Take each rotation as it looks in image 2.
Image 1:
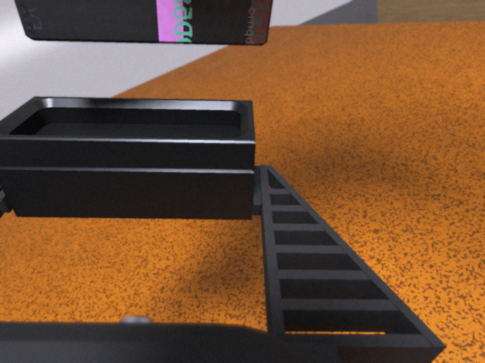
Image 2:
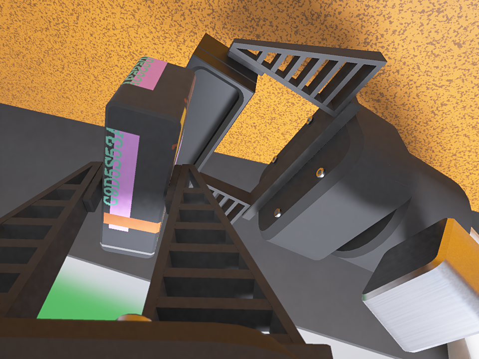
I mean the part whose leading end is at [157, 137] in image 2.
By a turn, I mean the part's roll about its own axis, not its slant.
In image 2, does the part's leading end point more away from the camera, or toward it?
away
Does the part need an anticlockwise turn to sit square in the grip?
yes
